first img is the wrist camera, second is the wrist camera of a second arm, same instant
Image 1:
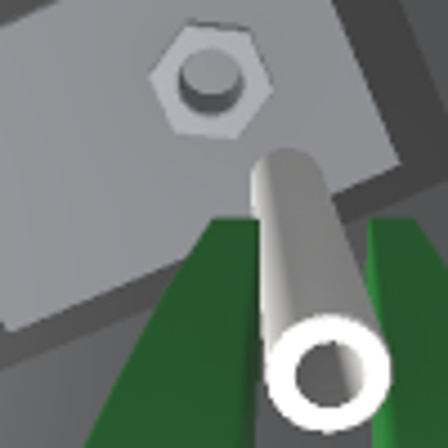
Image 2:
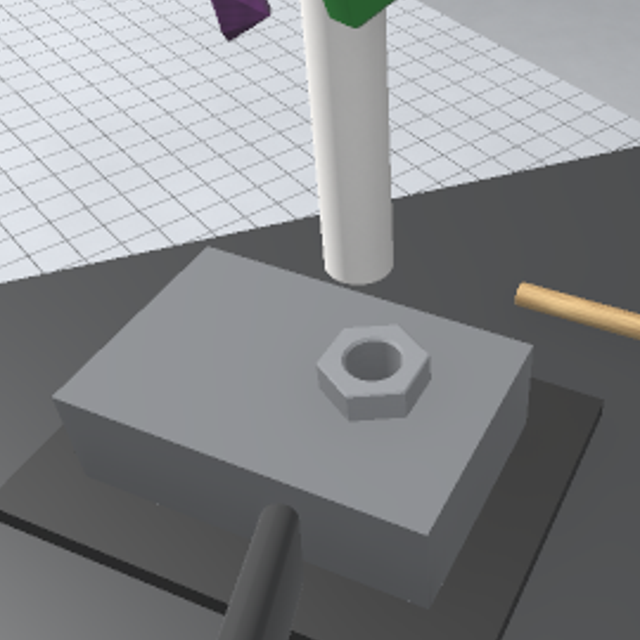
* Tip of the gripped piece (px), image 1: [287, 184]
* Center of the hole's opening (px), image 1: [211, 83]
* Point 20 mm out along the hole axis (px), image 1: [211, 102]
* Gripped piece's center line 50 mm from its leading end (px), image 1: [307, 272]
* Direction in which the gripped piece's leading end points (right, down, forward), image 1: [-0.07, -0.17, 0.98]
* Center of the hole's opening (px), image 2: [373, 358]
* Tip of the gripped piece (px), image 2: [359, 263]
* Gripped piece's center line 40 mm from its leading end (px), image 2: [345, 41]
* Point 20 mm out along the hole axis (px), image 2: [367, 287]
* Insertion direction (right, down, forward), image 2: [-0.03, 0.71, 0.71]
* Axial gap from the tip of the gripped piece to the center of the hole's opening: 38.6 mm
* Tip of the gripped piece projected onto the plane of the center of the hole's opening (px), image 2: [372, 412]
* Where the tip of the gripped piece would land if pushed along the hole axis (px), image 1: [274, 134]
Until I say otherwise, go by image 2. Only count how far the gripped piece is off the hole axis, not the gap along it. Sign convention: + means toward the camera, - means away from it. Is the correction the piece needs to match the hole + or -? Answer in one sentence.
The correction is -.
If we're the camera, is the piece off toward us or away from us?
toward us
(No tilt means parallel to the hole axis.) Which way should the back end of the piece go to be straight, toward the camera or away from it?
Toward the camera, by 2°.
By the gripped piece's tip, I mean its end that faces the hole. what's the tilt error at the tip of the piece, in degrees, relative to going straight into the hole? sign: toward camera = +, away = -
+2°
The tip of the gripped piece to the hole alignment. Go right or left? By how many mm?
Right, 1.2 mm
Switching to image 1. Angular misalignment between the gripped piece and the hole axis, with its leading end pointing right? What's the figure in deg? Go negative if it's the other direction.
1
